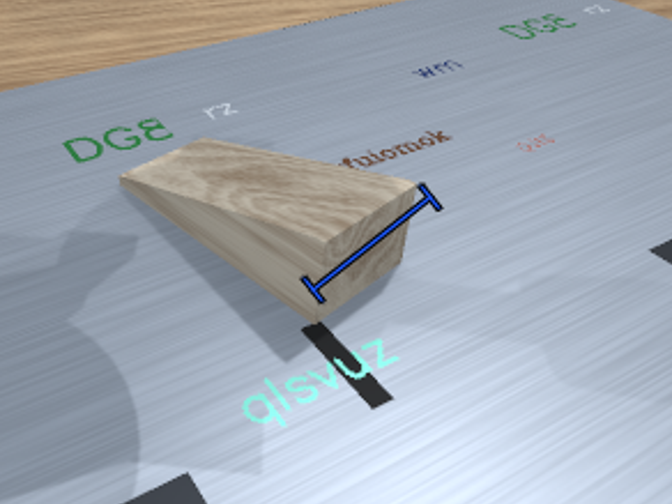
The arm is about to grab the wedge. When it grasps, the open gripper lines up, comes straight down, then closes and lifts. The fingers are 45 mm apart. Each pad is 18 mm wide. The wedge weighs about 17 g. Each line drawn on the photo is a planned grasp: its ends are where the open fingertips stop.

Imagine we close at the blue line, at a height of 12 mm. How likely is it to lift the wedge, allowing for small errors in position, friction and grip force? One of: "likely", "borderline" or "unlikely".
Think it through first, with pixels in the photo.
Open fingertips: [313, 289] and [430, 197]
Way in: clear.
The fingers overlap it by 10 mm from their tips.
Width at the pads: 30 mm
Once gripped, the pads press on it head-on.
Weight: about 17 g
Center of mass: [277, 211], 23 mm horizontally from the middle of where it's gripped
The pads can hold that.
Answer: likely
